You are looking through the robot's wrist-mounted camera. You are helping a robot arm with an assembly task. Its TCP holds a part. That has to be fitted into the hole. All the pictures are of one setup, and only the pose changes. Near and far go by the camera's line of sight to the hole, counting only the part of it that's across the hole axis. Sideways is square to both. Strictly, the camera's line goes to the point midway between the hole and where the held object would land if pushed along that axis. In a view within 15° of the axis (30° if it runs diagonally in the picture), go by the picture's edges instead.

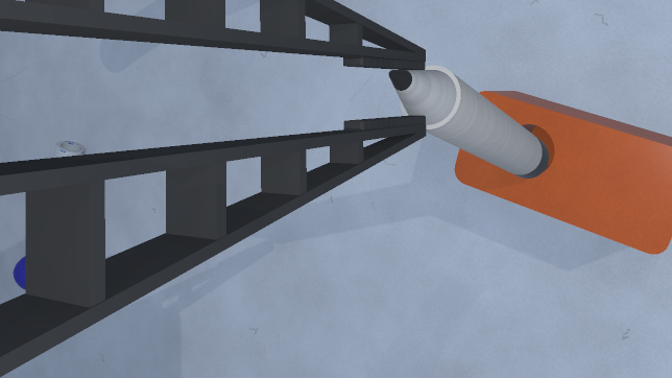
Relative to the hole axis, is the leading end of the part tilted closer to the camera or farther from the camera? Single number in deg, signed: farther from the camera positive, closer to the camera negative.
7
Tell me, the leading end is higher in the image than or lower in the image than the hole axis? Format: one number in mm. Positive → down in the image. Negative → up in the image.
2
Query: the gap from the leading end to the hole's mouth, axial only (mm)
3

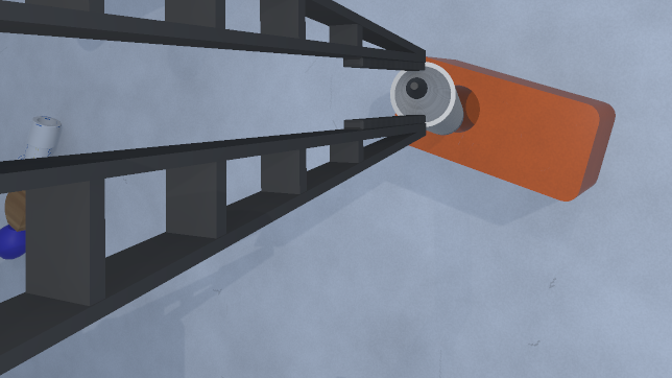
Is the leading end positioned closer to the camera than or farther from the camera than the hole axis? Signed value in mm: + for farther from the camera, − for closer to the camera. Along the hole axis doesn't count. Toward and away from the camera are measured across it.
1
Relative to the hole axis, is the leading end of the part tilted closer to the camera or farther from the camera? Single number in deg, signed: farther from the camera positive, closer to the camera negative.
22
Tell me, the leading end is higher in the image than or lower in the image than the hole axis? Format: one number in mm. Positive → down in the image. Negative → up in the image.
2
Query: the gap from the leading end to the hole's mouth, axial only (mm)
12

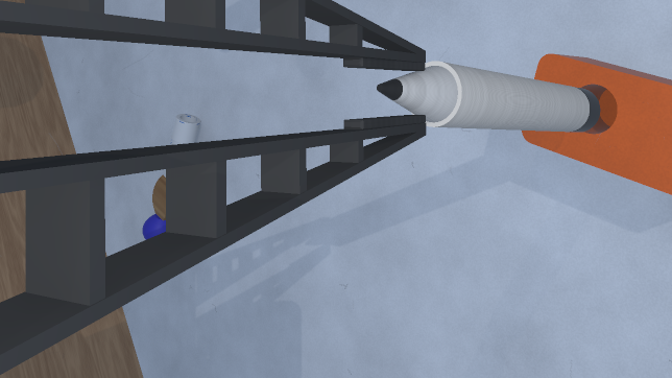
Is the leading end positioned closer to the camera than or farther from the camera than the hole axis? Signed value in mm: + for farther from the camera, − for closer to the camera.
-2
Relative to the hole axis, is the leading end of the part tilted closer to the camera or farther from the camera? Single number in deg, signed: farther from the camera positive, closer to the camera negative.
1
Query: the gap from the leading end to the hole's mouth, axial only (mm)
17

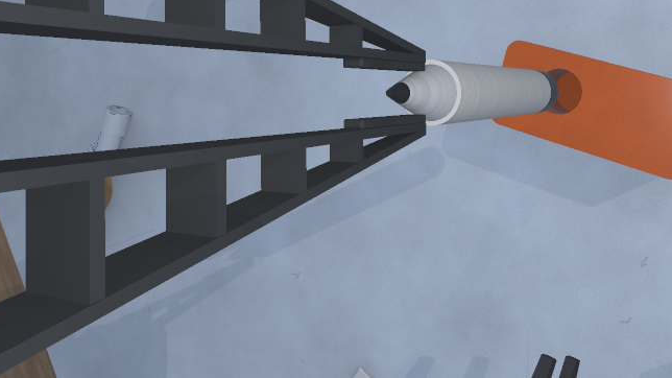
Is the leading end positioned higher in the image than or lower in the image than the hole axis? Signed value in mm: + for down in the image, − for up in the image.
0
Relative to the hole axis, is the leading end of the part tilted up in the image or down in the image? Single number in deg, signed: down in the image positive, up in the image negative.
0
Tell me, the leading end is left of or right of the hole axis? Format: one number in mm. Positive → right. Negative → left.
0
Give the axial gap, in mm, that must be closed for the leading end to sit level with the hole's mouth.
Hard to tell from nearly end-on: about 23 to 48 mm. A look from the side would help.

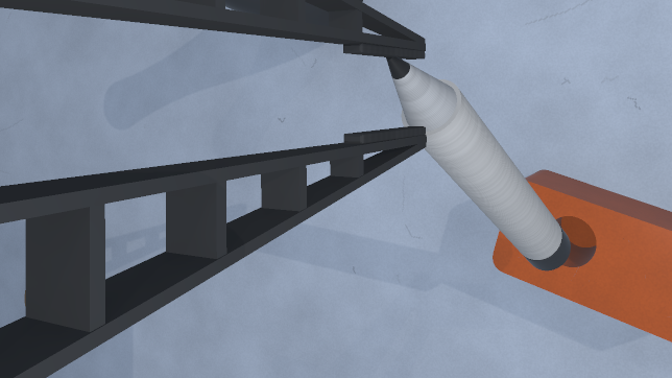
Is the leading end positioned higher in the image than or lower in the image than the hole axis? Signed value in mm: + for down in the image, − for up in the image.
-2
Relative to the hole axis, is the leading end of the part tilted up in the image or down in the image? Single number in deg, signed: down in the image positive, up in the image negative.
33
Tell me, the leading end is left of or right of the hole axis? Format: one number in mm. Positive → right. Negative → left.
-3
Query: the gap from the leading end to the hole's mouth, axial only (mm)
22

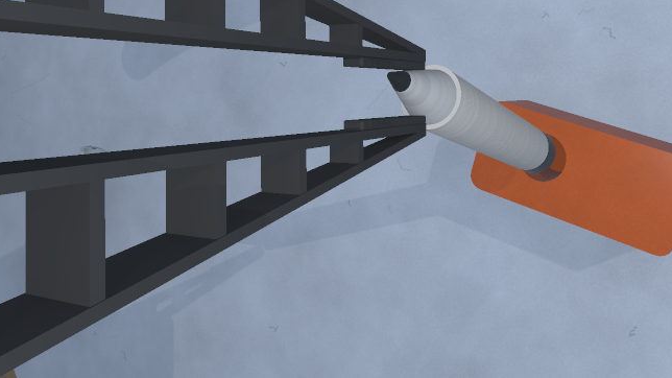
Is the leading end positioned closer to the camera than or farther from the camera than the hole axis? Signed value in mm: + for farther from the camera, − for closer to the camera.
-3
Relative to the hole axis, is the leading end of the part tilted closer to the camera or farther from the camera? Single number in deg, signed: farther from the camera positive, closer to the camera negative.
5
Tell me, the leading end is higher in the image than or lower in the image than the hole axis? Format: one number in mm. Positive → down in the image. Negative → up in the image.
-2
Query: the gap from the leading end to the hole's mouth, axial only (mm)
17

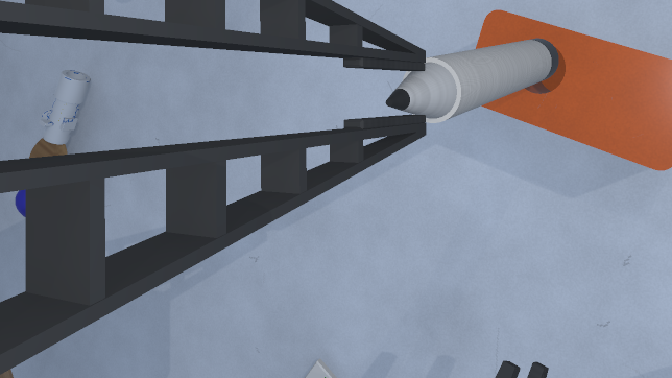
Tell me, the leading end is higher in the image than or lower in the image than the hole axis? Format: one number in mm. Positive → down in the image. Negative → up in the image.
-3
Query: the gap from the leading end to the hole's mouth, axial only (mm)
2

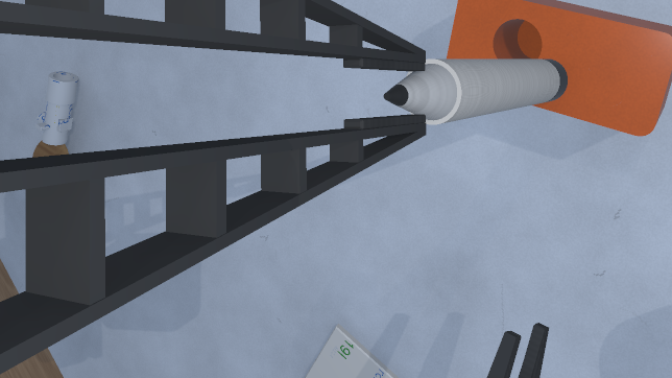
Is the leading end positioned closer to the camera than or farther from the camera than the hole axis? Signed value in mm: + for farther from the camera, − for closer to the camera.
-6
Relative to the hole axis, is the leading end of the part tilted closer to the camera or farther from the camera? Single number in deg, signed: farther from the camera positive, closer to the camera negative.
0
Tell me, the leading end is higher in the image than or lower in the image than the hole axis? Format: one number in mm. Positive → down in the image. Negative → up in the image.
15
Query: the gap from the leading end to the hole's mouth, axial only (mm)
2
